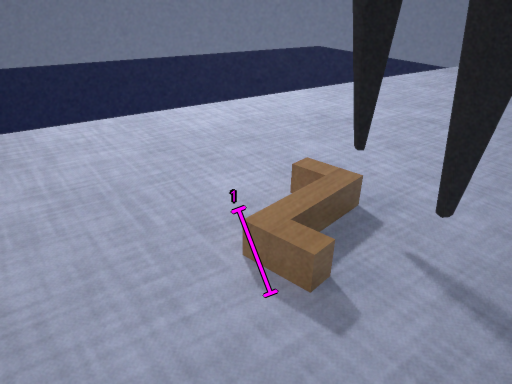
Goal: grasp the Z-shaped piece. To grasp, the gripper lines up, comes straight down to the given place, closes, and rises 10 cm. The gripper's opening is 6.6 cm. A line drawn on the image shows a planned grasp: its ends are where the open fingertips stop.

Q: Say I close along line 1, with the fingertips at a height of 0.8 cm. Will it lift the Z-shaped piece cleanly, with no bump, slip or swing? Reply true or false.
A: false
